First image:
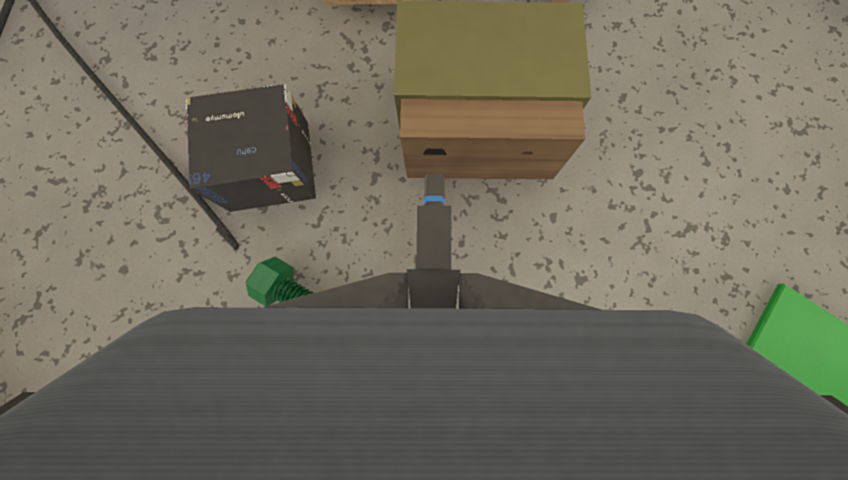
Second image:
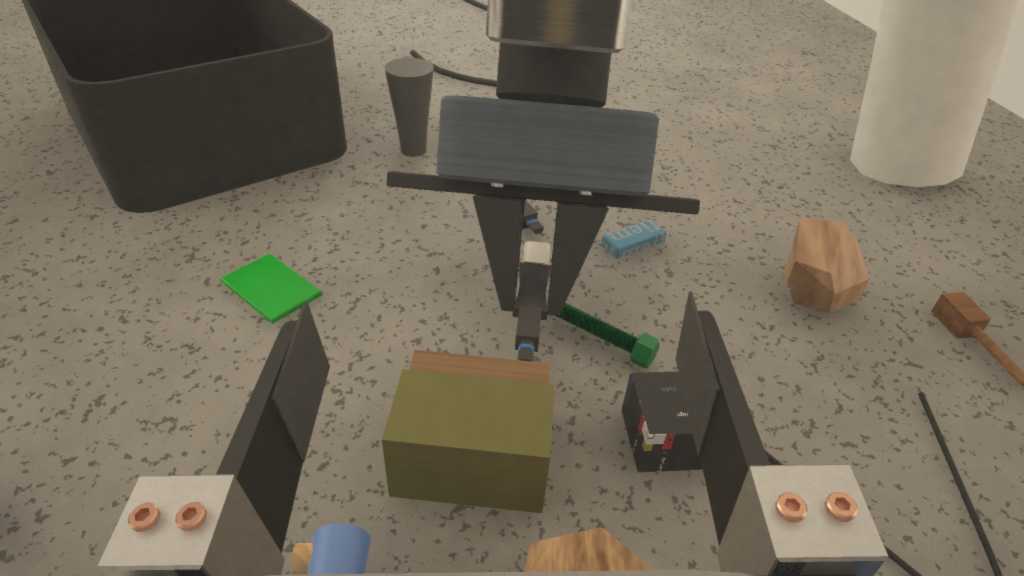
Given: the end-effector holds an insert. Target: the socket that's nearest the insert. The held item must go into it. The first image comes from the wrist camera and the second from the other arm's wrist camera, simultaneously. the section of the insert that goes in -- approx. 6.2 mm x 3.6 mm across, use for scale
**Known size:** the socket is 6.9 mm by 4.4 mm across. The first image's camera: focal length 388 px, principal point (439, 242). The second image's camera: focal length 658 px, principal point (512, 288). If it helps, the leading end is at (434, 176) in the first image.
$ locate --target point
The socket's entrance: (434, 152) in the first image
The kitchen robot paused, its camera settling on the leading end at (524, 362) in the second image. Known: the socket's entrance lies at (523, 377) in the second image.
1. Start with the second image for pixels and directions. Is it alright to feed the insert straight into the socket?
Yes. It's lined up and straight, so push it straight in.
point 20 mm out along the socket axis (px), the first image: (434, 217)
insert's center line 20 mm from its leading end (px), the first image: (433, 243)
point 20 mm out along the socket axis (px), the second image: (527, 339)
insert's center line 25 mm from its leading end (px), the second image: (529, 318)
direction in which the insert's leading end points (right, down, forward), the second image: [-0.09, 0.64, -0.76]
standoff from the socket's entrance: 8 mm
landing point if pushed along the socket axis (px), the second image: (523, 377)
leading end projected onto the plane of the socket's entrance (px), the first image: (434, 152)
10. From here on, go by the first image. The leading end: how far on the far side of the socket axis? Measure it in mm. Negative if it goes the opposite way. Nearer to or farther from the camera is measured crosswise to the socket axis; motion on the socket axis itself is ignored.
0
